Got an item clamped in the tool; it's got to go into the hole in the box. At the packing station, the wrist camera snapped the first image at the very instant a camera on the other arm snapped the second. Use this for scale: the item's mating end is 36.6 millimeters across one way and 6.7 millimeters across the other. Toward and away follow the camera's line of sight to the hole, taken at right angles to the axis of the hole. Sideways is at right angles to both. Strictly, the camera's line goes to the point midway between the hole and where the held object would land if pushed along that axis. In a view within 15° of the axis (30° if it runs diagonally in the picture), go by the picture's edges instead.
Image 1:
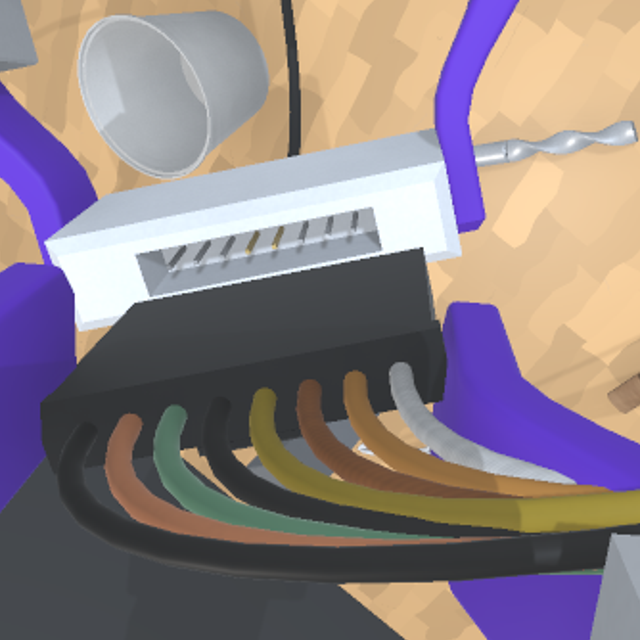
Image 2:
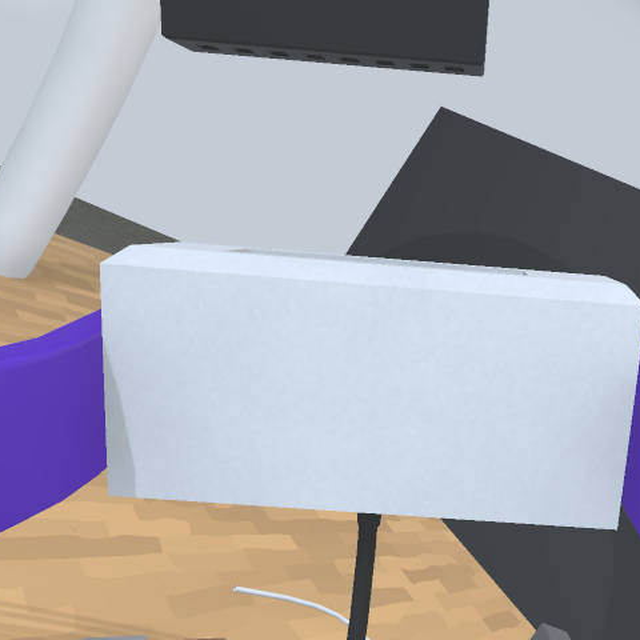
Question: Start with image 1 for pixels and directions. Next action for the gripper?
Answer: Swing the item's tail end 3 deg to the far side, pivoting on its leading end. Shift the item 5.6 mm left and 4.5 mm to the far side. Then guide it straight in.
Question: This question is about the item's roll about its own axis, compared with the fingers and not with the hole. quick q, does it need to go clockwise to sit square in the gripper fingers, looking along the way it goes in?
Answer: yes
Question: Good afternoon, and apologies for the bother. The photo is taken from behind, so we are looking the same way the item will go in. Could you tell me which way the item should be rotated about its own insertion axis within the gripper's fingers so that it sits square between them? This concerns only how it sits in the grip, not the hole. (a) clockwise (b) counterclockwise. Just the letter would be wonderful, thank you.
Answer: a
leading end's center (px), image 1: x=284, y=299
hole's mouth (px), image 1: x=259, y=252
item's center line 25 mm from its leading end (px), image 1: x=249, y=385
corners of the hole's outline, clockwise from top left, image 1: x=134, y=254, x=372, y=206, x=382, y=251, x=149, y=297
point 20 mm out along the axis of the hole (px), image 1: x=236, y=302
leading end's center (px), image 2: x=331, y=58
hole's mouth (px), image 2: x=382, y=261
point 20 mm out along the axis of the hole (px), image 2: x=390, y=97
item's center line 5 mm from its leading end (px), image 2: x=332, y=12
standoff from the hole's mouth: 23.8 mm
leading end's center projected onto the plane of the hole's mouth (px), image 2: x=325, y=257
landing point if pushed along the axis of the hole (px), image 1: x=303, y=240
